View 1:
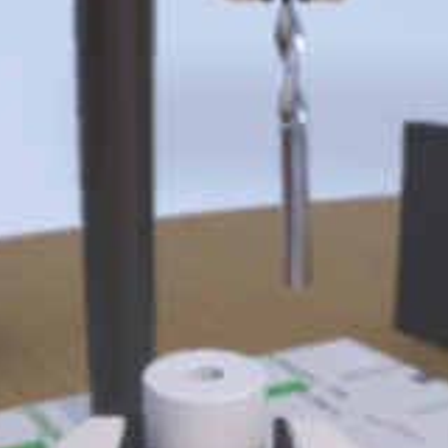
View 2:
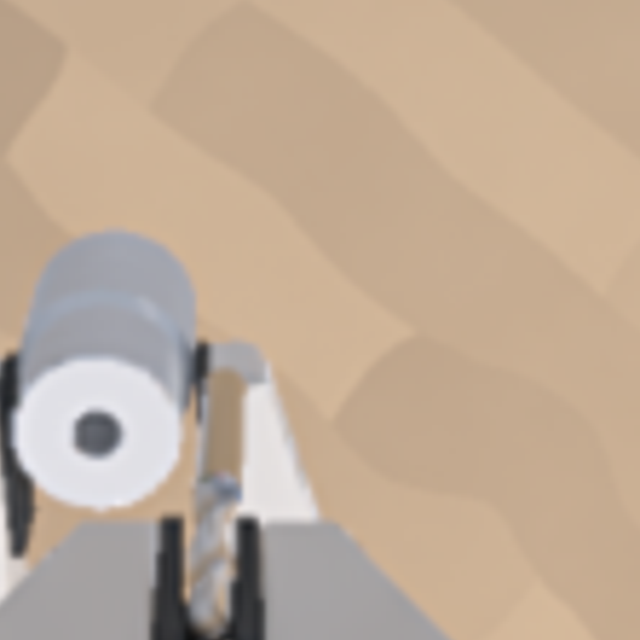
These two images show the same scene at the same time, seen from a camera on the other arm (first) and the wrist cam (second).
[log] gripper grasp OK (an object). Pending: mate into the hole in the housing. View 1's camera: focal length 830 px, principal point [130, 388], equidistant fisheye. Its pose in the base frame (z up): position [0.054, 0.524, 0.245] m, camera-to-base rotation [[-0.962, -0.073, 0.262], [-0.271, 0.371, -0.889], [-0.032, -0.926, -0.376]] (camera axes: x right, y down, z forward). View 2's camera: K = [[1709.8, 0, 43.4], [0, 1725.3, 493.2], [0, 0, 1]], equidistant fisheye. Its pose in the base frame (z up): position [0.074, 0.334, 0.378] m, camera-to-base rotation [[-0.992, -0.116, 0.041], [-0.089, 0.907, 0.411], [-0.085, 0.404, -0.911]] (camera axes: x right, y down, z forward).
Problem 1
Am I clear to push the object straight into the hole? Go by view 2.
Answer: No. Shift the object 14 mm left and 12 mm away from the camera. Then slide it straight in.
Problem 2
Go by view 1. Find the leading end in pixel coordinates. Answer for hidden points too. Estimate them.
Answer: [297, 287]
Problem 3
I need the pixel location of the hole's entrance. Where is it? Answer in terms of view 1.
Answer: [204, 372]
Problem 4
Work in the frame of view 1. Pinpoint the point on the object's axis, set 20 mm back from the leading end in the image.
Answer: [294, 163]
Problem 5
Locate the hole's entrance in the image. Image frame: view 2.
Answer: [96, 434]
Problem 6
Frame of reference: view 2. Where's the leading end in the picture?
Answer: [225, 386]
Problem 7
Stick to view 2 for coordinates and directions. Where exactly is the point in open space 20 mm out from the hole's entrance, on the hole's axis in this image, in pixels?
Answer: [84, 517]
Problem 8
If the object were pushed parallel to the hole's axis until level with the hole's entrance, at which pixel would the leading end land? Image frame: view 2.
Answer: [224, 347]
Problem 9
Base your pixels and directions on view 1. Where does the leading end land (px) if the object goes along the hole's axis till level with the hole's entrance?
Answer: [295, 348]
